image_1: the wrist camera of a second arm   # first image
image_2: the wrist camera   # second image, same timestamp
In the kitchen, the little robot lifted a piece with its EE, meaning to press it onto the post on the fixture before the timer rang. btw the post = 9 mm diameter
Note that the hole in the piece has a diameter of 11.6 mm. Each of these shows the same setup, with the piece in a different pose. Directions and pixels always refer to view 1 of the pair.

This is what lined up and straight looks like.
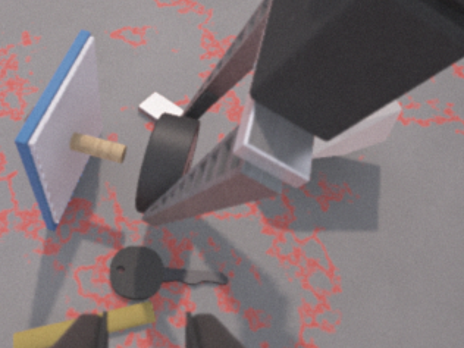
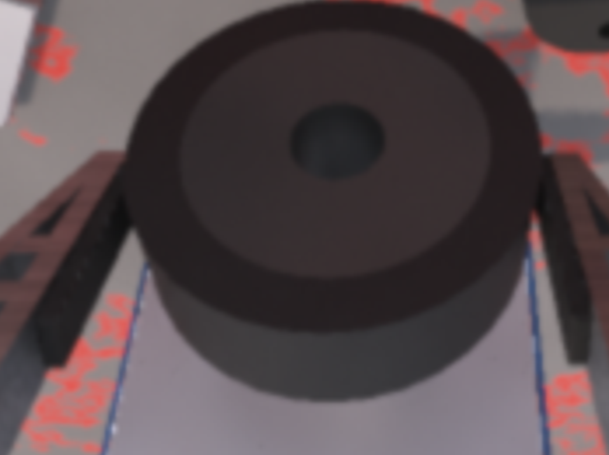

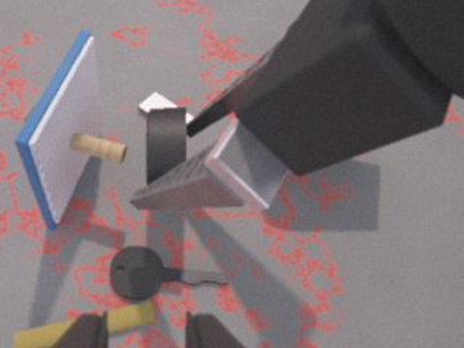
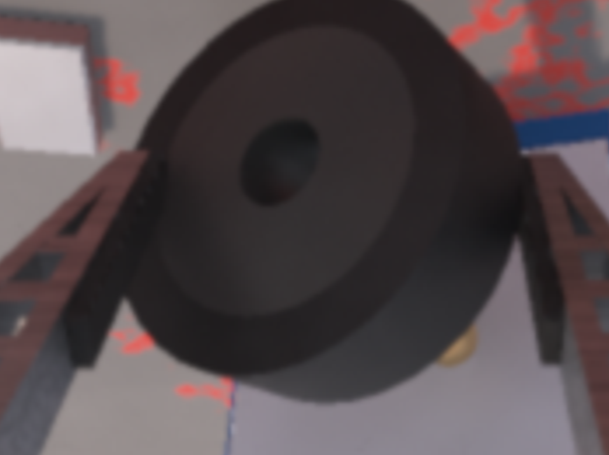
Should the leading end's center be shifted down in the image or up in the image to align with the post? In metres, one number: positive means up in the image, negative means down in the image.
-0.002
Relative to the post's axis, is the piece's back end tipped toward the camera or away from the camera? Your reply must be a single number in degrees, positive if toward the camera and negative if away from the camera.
-4
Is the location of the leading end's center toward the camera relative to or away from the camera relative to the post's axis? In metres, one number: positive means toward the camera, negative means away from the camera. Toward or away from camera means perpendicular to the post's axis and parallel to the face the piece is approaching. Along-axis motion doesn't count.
-0.006
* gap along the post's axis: 0.012 m
